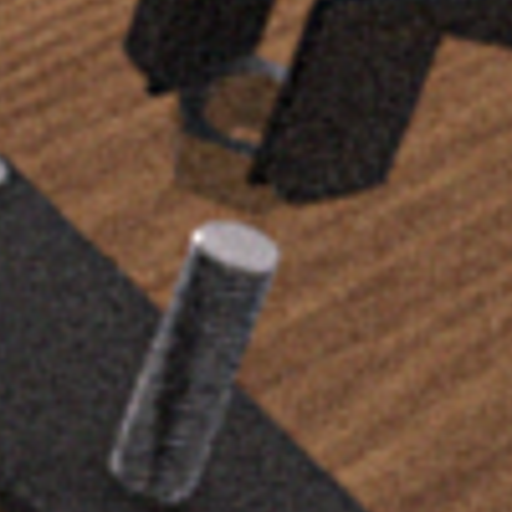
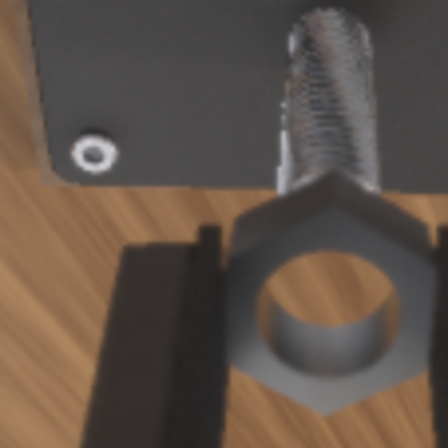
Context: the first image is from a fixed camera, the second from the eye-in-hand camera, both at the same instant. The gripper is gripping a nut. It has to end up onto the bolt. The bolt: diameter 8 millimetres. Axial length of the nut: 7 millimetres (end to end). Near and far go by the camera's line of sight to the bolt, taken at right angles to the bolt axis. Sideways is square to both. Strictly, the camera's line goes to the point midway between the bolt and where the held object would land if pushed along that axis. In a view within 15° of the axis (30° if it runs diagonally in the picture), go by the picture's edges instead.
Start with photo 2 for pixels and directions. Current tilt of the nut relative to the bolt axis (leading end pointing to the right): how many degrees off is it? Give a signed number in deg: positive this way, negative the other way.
+1

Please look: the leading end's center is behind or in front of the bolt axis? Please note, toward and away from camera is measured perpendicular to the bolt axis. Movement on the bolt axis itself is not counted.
in front

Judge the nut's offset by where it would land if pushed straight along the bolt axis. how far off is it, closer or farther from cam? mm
closer, 3 mm

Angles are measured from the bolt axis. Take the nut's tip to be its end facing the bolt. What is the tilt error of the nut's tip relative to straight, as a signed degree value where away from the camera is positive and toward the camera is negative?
+16°

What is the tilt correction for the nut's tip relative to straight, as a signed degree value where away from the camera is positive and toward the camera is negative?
-16°
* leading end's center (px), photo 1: (247, 164)
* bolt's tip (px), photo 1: (238, 245)
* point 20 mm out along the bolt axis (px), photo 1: (307, 60)
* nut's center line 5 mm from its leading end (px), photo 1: (252, 122)
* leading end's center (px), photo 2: (330, 268)
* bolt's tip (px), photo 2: (329, 212)
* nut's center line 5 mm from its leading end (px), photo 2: (329, 303)
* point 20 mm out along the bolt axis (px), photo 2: (329, 415)
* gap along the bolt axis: 0.009 m
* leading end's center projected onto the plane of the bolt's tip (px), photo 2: (330, 185)
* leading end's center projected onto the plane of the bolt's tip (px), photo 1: (215, 248)

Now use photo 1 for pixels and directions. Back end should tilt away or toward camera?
away

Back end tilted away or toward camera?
toward
